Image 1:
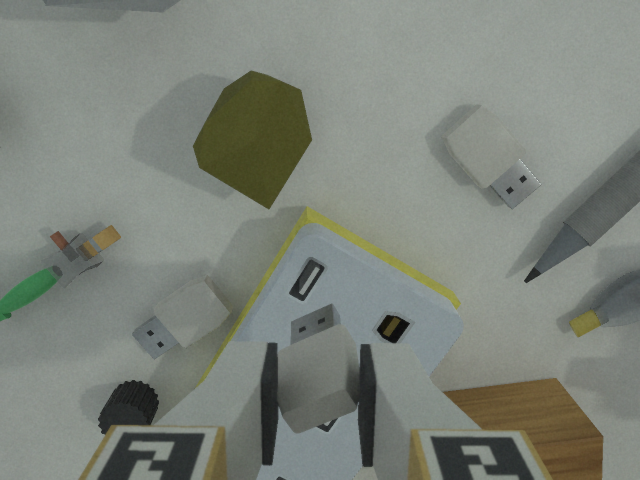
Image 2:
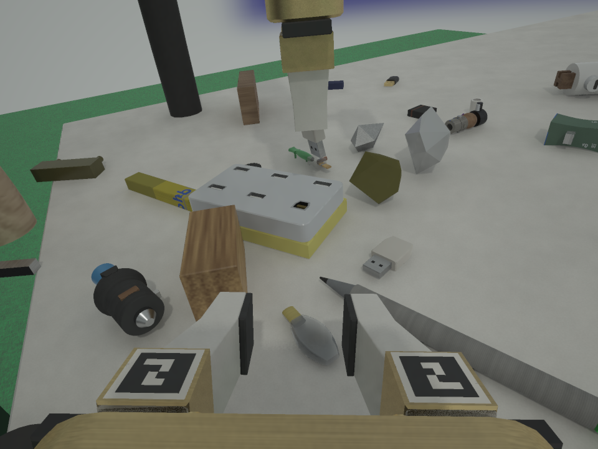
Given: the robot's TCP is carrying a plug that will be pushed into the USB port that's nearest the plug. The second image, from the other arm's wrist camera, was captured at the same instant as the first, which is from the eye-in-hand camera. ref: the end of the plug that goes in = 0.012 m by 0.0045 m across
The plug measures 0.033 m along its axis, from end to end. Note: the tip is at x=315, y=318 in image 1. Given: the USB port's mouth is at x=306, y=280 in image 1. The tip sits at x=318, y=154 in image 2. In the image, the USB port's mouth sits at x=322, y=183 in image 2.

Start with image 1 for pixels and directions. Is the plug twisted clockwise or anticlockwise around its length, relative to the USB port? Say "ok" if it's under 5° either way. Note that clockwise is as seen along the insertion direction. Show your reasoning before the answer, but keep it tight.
Across its tip, its midline runs from x=294, y=327 to x=336, y=309
Matched to the USB port, that would run from x=303, y=334 to x=327, y=301
So it's rolled about 31° clockwise
So: clockwise
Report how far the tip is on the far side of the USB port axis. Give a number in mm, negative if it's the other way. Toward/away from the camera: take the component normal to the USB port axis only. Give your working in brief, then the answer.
Image 1: tip at x=315, y=318, USB port at x=306, y=280
Image 2: tip at x=318, y=154, USB port at x=322, y=183
Let g be the gap along the axis, d the offset away from image 1's camera, and s the offset to the right in image 1
s ≈ 2.3 mm
In image 1 it looks 9.6 mm out along the axis: 0.36 g + 0.93 d - 0.02 s = 9.6
In image 2 it looks 19.0 mm out along the axis: 0.88 g - 0.03 d - 0.47 s = 19.0
Solving: g = 22.9 mm, d = 1.5 mm
So: 1.5
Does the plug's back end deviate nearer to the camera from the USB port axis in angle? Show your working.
Tip at x=315, y=318
30 mm back along its center line: x=319, y=402
If it were straight, that would be at x=317, y=381
The difference has a component of 22.0 px further from the camera
At about 4.25 px/mm, that's 22.0 / 4.25 = 5.2 mm
Its back end leans asin(5.2 / 30) = 10° that way, so its tip points nearer to the camera
So: no
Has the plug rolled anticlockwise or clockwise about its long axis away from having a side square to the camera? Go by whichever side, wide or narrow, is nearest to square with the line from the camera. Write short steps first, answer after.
Across its tip, its midline runs from x=294, y=327 to x=336, y=309
Square to the camera, that would run from x=291, y=319 to x=338, y=317
So it's rolled about 25° anticlockwise
So: anticlockwise
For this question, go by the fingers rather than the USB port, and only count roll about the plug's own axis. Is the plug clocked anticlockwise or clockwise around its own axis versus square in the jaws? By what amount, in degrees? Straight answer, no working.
28° anticlockwise
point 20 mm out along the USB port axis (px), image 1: x=306, y=308
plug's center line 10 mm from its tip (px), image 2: x=315, y=140
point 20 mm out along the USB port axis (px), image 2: x=320, y=157
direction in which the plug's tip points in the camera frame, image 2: [0.26, 0.78, 0.56]
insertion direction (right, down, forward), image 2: [0.09, 0.82, 0.56]
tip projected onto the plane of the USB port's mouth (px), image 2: x=320, y=185
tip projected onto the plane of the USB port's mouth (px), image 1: x=314, y=284
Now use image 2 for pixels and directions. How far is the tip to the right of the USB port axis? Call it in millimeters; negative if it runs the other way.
-1.3
